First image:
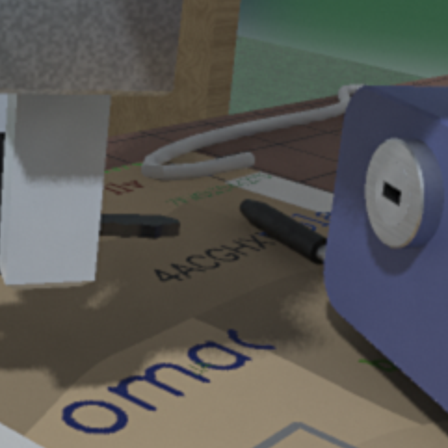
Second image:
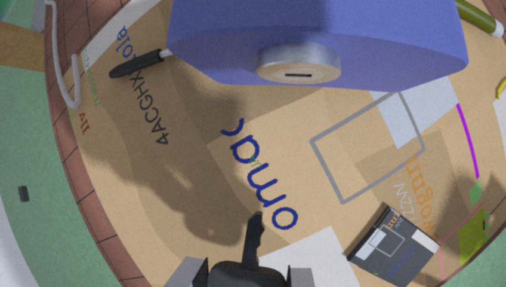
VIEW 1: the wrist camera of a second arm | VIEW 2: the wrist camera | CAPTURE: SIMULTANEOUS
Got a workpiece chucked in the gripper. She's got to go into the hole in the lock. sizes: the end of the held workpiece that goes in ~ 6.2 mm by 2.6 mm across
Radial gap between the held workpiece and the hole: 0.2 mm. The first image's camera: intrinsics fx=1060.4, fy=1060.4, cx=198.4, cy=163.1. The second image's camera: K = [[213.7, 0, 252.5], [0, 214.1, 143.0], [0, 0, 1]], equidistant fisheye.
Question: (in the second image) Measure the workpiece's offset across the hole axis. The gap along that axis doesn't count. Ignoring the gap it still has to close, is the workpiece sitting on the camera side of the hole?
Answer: No

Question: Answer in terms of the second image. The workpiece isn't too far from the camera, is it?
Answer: Yes, it is.

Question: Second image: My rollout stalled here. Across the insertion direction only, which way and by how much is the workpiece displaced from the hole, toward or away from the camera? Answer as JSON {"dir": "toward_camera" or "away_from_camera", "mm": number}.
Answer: {"dir": "away_from_camera", "mm": 9}

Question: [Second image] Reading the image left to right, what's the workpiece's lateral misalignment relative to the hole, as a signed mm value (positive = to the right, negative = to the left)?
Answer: -9 mm

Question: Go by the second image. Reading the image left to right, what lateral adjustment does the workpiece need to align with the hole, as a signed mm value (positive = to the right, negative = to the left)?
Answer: +9 mm

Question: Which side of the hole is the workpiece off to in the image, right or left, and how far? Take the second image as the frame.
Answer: Left, 9 mm

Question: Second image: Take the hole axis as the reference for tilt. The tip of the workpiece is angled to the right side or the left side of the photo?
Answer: It is angled to the right side.

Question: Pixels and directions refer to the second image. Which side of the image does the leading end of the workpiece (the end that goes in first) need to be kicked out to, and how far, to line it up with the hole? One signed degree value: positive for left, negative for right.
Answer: 6°
